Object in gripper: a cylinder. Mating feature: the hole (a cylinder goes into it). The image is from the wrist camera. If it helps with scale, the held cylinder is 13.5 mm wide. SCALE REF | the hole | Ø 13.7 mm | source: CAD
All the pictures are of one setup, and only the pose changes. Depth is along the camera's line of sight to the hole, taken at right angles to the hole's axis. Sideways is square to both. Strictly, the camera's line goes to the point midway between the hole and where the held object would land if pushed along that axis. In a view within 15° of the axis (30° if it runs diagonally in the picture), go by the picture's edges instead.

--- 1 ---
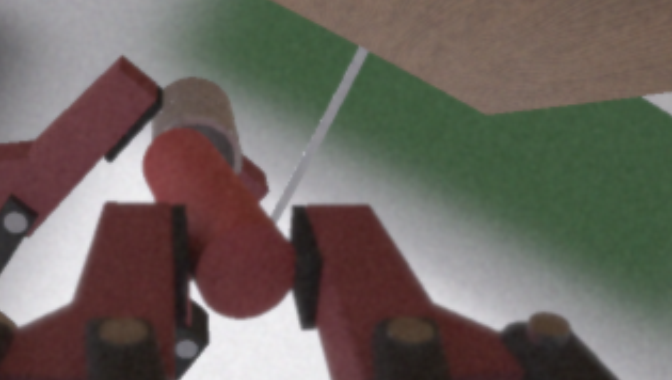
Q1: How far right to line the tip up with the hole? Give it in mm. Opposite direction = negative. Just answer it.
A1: 3.0
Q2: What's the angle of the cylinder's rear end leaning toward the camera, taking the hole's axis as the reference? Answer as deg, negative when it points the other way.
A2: 4.0
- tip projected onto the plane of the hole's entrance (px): [179, 160]

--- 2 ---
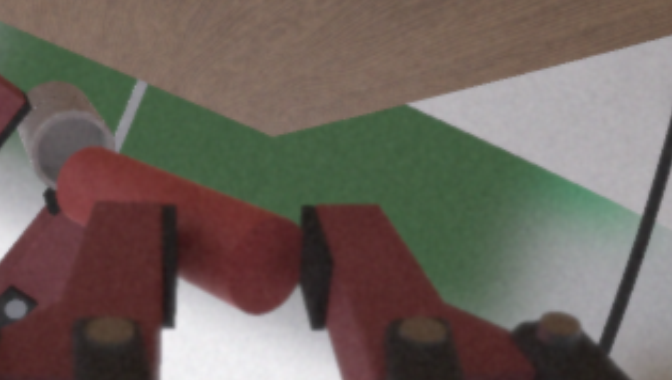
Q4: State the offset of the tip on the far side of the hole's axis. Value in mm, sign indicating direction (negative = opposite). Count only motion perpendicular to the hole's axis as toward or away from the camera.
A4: 0.0
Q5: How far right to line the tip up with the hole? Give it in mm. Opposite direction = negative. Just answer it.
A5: -0.1
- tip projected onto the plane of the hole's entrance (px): [73, 152]

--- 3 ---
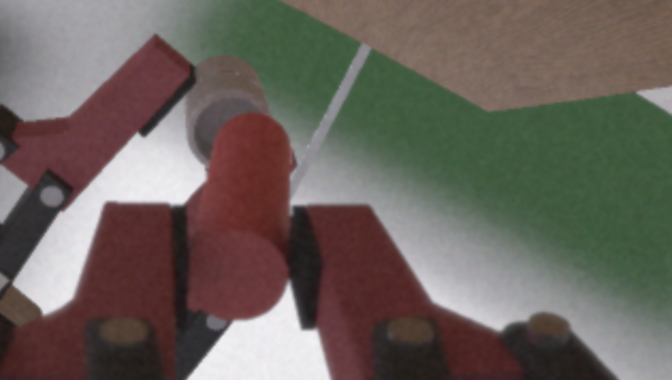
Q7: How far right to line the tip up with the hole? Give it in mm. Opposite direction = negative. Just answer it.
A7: -3.1
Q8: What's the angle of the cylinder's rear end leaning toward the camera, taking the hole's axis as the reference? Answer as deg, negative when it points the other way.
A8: 2.4
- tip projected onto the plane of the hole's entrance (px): [248, 131]

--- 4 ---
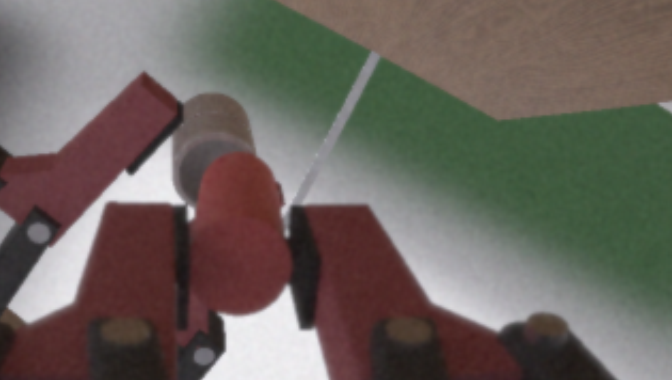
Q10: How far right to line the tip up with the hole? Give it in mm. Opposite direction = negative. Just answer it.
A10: -3.7
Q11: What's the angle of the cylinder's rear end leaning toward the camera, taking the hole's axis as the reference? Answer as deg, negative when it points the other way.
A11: 12.0
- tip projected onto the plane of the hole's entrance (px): [236, 175]
